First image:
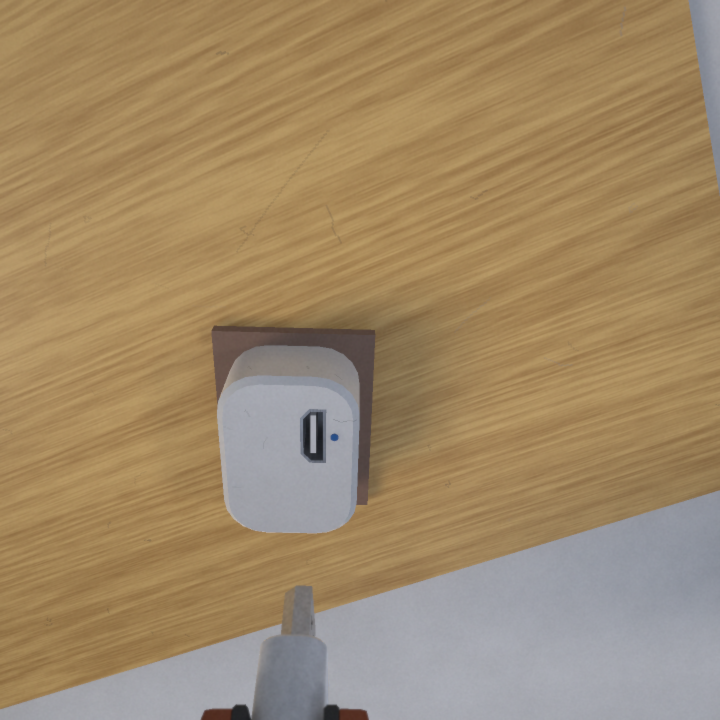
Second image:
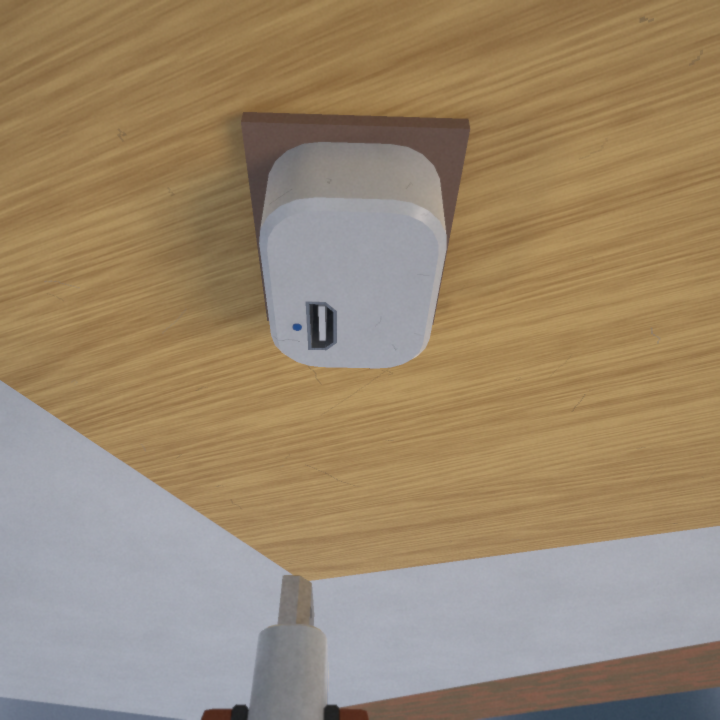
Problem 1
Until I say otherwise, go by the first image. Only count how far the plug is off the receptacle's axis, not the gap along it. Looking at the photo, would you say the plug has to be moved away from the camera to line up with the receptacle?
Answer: Yes
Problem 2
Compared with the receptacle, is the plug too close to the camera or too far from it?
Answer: Too close
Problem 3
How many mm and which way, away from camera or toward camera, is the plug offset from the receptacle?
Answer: 3.4 mm toward the camera.
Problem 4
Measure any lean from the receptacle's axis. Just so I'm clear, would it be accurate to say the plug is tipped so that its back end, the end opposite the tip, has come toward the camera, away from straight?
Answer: No
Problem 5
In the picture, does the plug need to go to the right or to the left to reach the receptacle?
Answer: It needs to go to the left.
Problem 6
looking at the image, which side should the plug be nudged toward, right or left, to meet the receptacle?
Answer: left
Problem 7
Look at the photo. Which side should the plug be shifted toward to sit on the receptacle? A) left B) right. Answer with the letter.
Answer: A
